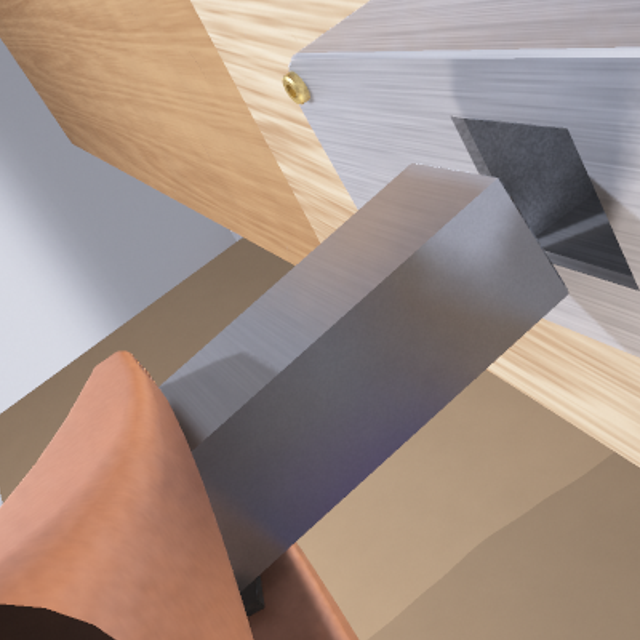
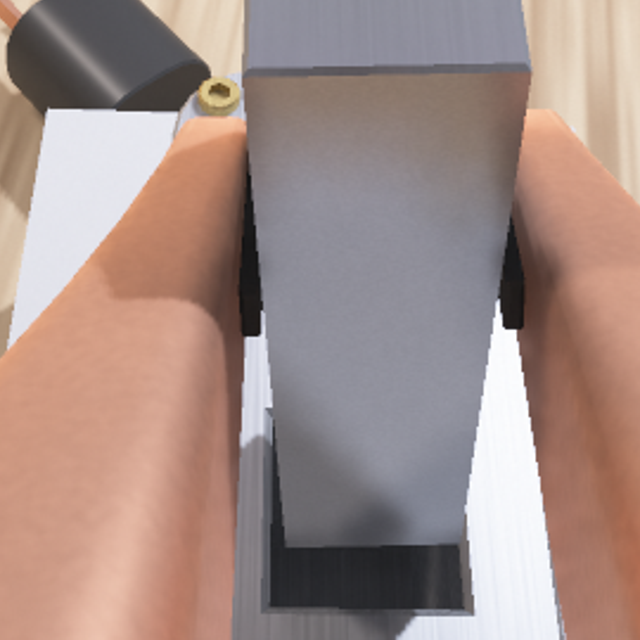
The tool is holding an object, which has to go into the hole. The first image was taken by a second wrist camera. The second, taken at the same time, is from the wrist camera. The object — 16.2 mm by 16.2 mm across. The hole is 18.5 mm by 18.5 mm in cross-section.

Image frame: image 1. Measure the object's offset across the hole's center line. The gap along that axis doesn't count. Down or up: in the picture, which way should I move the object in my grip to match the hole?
down
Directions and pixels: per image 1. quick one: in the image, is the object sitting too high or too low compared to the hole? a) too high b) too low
a
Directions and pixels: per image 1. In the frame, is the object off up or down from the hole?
up
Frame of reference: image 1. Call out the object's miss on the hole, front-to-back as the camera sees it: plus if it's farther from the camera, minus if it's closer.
+1.9 mm
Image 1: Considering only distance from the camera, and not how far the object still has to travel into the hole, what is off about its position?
It is too far from the camera
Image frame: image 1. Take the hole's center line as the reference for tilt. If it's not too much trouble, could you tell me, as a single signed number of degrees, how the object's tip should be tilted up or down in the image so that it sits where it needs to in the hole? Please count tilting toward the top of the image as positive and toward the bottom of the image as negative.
-5°
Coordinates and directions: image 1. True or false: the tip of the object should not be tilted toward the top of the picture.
True
